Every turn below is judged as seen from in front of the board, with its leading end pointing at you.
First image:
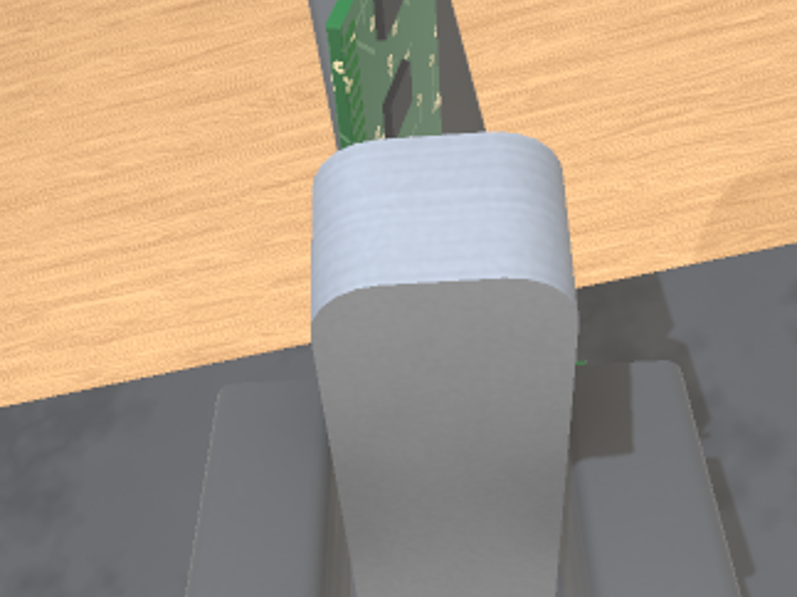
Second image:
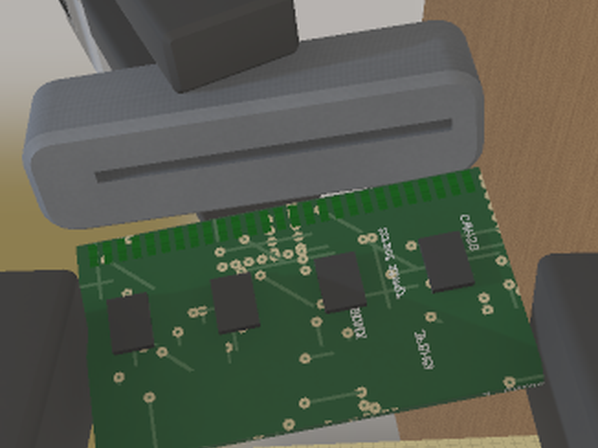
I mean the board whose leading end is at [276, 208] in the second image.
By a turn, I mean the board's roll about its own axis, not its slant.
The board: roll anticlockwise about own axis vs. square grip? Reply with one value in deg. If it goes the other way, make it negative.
-3
